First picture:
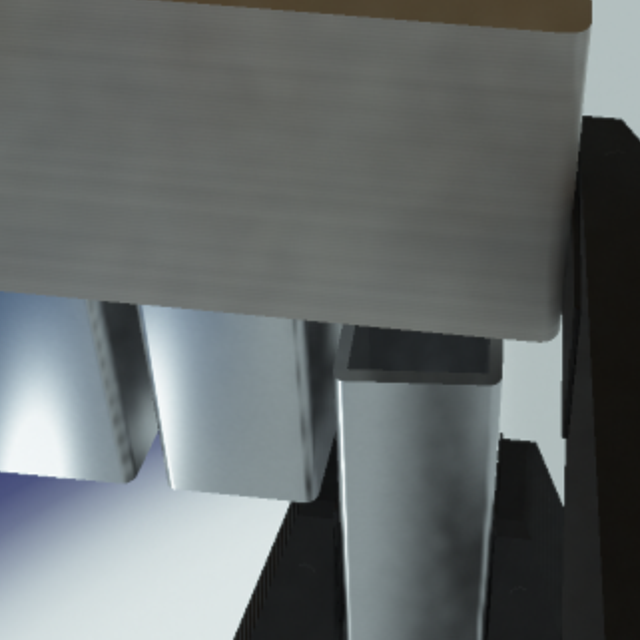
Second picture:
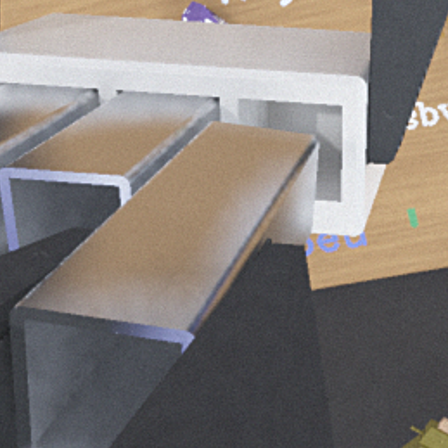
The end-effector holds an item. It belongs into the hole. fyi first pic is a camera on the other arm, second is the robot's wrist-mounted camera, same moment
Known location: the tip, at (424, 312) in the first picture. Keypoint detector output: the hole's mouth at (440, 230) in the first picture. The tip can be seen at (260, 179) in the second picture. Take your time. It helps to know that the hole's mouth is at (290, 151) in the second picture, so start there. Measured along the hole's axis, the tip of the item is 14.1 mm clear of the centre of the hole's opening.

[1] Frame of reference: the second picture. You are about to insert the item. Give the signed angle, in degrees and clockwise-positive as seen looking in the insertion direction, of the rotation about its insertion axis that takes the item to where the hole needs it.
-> -4°
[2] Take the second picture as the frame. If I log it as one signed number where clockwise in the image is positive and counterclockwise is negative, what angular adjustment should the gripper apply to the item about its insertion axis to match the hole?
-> -4°
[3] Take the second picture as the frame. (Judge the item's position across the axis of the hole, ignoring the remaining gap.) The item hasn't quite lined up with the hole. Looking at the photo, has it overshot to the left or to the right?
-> It has overshot to the left.
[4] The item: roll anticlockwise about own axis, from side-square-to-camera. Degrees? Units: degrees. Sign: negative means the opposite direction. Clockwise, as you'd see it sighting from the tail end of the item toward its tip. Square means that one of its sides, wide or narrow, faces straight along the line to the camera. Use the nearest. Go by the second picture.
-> 29
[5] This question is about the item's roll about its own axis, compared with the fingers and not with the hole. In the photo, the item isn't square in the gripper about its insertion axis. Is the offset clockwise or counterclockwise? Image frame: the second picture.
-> Clockwise
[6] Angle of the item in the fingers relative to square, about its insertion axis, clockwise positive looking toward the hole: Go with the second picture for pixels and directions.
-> +4°
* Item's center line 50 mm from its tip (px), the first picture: (421, 551)
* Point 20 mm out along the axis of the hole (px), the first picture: (438, 347)
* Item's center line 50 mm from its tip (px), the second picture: (138, 350)
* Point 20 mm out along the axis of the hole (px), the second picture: (261, 193)
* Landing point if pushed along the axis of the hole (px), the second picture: (281, 151)
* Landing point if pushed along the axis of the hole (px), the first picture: (425, 228)
